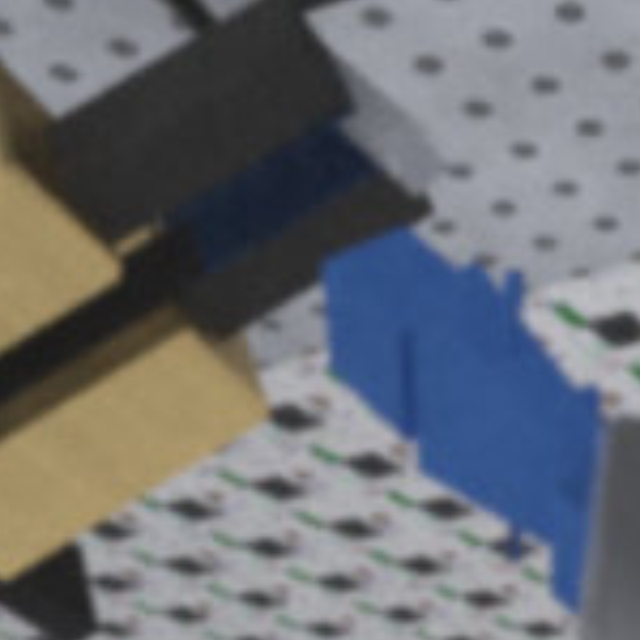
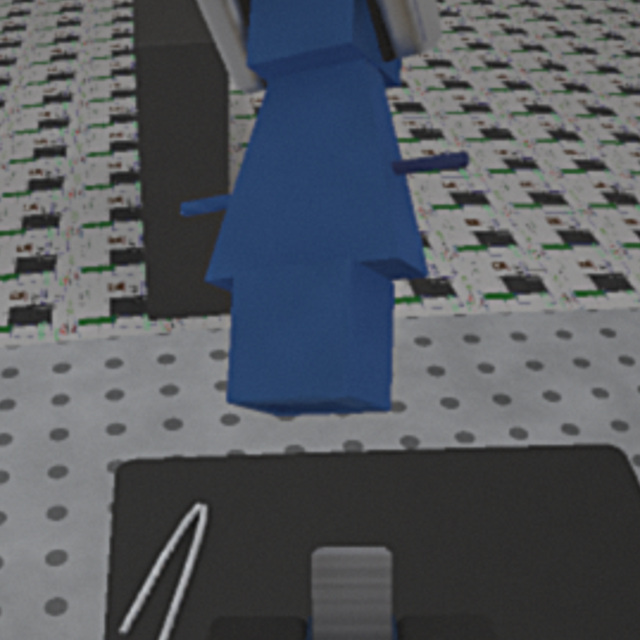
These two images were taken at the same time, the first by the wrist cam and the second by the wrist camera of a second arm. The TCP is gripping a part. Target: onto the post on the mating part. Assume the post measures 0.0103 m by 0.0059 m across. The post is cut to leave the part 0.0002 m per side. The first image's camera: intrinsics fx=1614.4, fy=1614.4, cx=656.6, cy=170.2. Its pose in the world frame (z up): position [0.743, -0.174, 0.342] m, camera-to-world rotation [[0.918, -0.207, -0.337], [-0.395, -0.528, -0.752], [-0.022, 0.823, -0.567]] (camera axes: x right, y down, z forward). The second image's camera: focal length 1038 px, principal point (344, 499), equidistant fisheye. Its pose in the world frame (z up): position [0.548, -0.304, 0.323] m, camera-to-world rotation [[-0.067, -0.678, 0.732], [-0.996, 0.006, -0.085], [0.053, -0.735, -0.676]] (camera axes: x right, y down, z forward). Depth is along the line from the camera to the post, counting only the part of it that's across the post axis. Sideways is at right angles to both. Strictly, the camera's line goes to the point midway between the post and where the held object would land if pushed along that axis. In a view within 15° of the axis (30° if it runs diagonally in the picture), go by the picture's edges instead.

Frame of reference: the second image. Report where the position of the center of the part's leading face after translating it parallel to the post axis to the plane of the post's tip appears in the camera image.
(309, 553)

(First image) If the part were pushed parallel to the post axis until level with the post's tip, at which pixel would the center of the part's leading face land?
(298, 227)

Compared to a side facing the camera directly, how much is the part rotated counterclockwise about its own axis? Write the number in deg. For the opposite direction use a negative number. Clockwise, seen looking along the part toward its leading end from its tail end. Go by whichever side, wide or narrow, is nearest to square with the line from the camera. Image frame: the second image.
-31

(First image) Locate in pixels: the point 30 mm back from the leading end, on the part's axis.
(524, 438)

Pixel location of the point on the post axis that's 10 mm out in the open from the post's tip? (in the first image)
(459, 197)

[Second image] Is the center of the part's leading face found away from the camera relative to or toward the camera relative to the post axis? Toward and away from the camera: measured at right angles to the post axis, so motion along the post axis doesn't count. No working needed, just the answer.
toward

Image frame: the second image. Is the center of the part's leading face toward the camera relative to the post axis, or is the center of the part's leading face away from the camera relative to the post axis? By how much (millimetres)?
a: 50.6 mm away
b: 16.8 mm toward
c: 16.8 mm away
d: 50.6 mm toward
b

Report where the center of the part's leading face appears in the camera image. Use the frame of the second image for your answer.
(308, 407)

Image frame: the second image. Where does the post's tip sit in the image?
(351, 548)

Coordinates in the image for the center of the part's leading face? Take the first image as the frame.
(367, 297)

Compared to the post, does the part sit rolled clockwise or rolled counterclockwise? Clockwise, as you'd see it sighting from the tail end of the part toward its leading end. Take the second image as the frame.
clockwise

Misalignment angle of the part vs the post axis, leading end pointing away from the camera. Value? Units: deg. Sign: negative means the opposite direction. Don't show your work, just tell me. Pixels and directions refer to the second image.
-3

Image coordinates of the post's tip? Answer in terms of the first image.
(418, 160)

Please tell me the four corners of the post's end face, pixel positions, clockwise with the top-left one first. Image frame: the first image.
(388, 151), (415, 127), (446, 169), (420, 192)
